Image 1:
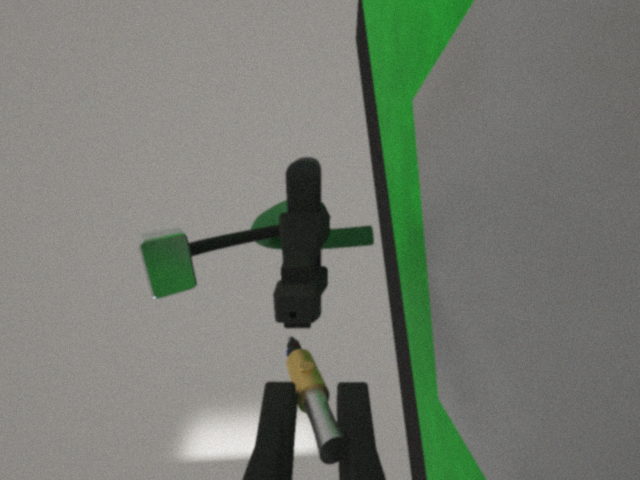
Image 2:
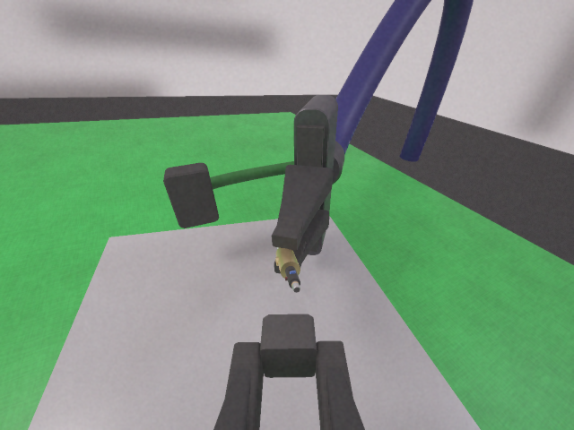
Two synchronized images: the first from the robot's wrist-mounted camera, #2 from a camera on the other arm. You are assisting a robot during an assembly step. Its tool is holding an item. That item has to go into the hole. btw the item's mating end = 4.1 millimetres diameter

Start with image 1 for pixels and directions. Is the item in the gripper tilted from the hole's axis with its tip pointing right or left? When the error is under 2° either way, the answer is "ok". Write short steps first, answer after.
Tip at [291, 339]
50 mm back along its center line: [318, 409]
If it were straight, that would be at [275, 434]
The difference has a component of 37.9 px right
At about 2.82 px/mm, that's 37.9 / 2.82 = 13.4 mm
Its tail end leans asin(13.4 / 50) = 16° that way, so its tip points left
Final answer: left
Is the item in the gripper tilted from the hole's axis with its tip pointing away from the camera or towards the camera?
away
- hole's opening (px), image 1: [293, 315]
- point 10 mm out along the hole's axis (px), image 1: [291, 325]
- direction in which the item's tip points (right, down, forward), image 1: [-0.29, -0.15, 0.94]
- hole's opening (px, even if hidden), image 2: [297, 325]
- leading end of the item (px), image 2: [296, 289]
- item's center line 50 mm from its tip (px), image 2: [283, 250]
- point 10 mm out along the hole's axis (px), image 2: [296, 306]
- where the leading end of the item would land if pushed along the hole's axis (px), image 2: [298, 327]
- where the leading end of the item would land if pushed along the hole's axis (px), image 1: [294, 315]
